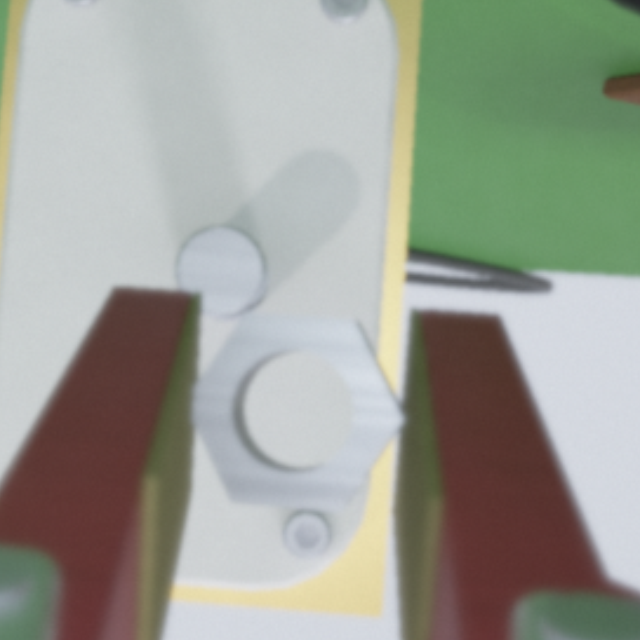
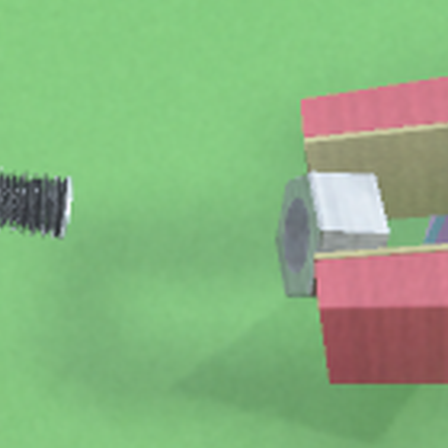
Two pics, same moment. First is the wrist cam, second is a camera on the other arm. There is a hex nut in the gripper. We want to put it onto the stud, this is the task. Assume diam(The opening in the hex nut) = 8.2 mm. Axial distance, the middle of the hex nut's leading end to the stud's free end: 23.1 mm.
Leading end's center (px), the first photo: [302, 409]
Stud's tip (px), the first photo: [220, 270]
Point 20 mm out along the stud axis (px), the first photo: [207, 251]
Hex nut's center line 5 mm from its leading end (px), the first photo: [295, 410]
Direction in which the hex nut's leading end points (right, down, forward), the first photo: [0.14, 0.11, 0.98]
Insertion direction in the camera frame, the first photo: [0.05, 0.12, 0.99]
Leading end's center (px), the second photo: [296, 235]
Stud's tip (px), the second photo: [67, 208]
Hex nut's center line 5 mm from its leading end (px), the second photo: [343, 238]
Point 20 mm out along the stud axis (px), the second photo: [236, 231]
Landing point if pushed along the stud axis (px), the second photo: [79, 207]
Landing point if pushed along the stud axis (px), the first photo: [301, 405]

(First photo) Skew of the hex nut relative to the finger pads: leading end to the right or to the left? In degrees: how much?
5° right

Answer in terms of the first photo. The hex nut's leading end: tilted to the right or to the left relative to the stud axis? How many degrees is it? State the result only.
5° right

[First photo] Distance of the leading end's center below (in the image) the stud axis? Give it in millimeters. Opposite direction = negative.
+11.5

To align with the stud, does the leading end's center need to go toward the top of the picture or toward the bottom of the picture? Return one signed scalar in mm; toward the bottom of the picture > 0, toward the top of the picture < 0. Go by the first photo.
-11.5

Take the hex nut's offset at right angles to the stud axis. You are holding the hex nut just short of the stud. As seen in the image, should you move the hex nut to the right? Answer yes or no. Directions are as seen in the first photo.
No

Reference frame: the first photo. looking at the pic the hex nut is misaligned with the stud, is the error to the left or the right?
to the right
